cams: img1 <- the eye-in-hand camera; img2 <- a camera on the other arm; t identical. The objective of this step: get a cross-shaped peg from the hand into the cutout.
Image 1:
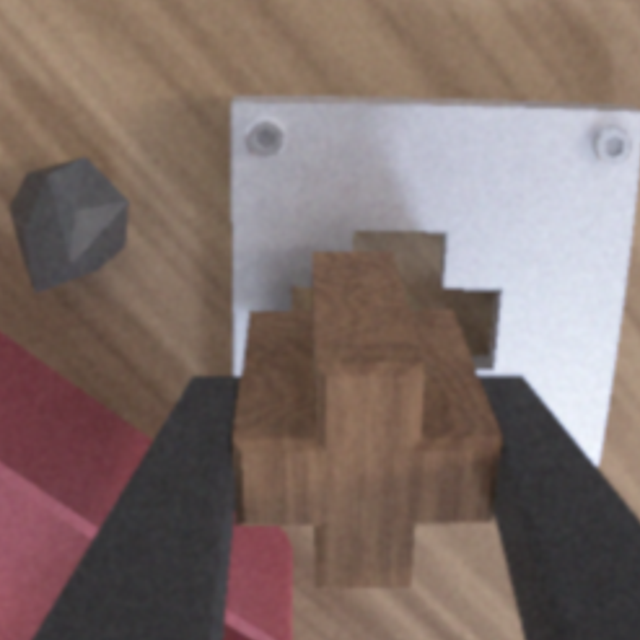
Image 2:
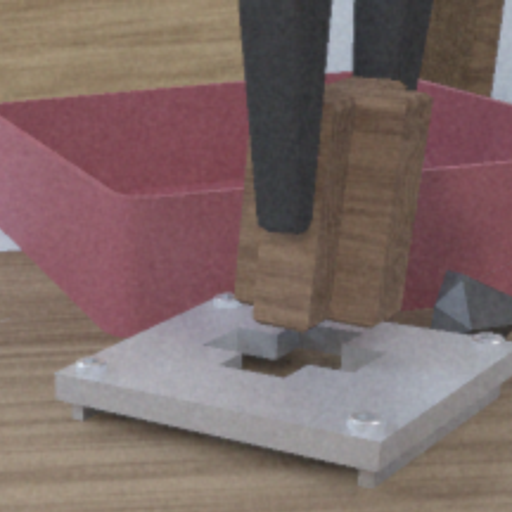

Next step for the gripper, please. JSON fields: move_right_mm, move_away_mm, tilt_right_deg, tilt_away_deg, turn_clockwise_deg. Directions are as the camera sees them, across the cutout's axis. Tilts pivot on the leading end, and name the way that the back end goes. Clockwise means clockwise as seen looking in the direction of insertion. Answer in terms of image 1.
{"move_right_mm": 7.9, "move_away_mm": 1.9, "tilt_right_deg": -1, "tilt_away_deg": 2, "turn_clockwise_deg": 1}
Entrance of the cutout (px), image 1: [395, 330]
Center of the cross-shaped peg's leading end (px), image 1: [350, 344]
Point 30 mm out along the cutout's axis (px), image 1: [413, 416]
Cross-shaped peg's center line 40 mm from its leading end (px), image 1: [365, 466]
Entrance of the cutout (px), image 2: [292, 348]
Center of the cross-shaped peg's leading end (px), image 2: [314, 309]
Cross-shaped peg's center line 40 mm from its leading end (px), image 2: [338, 118]
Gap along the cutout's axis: 6.6 mm
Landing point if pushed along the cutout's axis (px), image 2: [312, 339]
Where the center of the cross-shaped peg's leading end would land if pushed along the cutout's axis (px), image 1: [348, 327]
